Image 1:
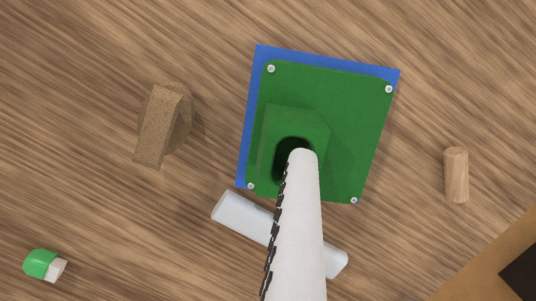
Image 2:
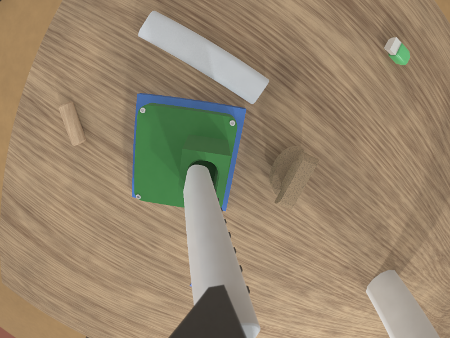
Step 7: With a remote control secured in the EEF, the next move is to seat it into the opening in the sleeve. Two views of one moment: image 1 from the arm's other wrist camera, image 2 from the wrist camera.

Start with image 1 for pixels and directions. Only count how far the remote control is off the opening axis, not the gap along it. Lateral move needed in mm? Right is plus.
-4 mm

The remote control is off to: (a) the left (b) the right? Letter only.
b

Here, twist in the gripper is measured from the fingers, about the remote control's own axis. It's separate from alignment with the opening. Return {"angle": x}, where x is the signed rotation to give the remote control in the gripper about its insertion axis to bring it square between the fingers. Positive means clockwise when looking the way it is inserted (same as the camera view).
{"angle": -27.8}

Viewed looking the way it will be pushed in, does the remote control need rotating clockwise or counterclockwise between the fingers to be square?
counterclockwise

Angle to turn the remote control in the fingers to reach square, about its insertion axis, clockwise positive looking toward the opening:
-27.8°

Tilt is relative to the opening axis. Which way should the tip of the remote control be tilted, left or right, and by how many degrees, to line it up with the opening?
Left, 8.2 degrees

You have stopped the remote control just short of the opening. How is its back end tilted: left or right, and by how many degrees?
Left, 8.2°

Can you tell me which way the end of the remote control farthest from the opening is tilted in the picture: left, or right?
Left

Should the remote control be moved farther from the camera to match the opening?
No

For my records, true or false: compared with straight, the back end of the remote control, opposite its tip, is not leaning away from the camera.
True

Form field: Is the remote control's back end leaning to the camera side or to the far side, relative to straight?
The back end leans 3.1° to the camera side.

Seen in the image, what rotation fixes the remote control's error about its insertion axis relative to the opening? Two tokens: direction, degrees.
anticlockwise 4.3

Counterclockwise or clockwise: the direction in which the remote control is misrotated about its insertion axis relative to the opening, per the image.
clockwise
